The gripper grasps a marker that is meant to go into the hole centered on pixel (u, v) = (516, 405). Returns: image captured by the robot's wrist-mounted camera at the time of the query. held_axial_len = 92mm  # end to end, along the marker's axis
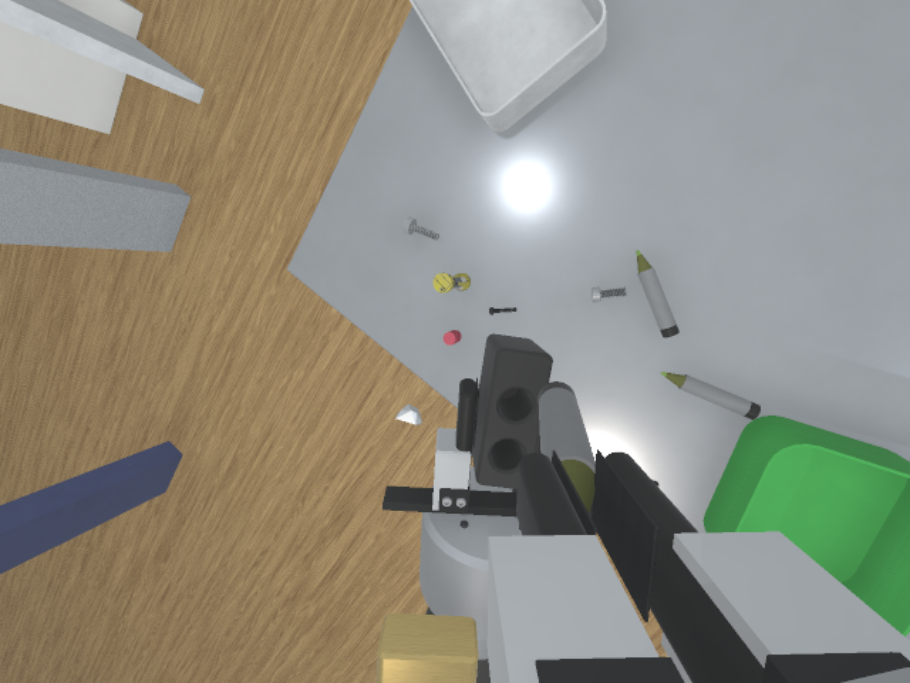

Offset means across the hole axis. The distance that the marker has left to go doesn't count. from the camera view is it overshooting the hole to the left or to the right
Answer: to the right
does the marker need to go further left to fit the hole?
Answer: yes
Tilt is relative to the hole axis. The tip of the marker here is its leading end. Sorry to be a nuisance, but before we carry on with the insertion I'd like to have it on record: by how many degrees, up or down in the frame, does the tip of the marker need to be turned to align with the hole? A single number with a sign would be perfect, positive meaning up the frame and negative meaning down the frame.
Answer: -2°
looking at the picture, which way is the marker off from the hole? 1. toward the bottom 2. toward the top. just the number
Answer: 2
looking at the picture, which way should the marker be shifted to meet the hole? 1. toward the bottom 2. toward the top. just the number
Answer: 1
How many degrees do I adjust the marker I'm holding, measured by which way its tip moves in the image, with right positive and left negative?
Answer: -12°
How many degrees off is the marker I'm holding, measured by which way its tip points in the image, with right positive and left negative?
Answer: 12°
